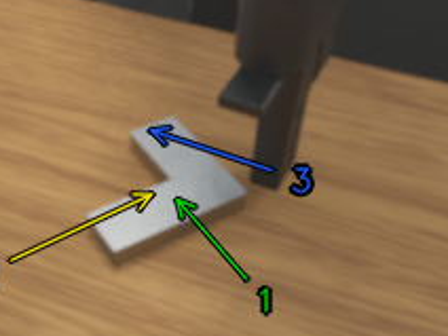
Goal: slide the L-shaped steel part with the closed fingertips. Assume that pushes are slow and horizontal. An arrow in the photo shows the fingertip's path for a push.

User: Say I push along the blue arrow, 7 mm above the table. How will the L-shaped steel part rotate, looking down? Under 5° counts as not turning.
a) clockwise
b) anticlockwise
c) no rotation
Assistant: b
